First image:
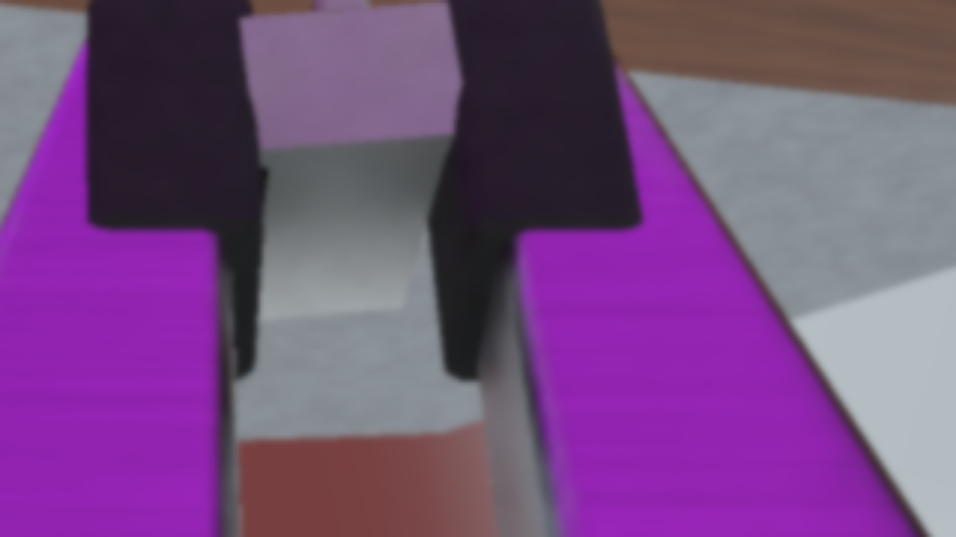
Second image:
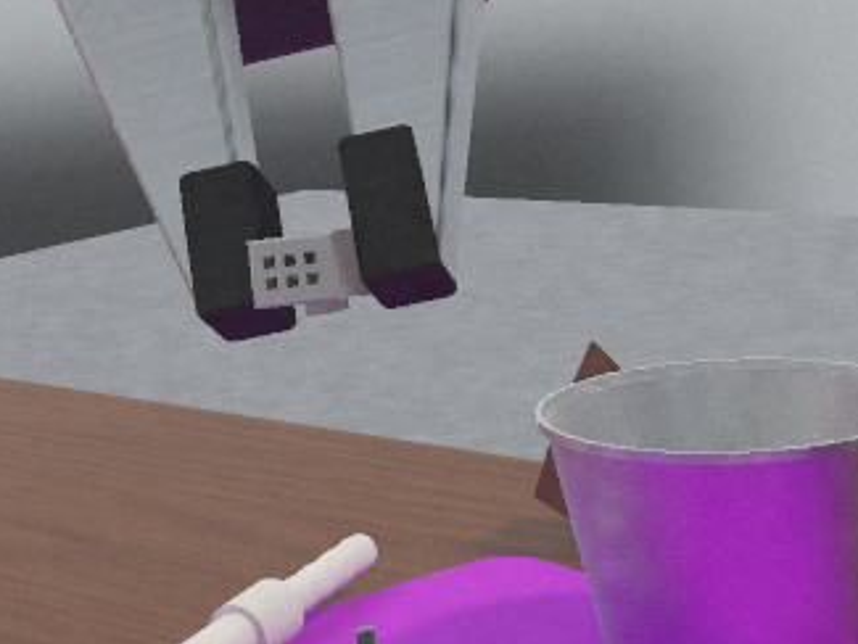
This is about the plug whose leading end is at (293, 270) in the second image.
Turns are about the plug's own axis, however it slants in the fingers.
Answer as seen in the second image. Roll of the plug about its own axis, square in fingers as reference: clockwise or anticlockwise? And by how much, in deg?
5 degrees clockwise
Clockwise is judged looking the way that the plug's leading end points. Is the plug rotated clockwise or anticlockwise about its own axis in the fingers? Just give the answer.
anticlockwise
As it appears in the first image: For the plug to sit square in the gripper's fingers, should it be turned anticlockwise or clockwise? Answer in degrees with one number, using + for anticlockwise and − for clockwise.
-5
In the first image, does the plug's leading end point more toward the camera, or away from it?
away
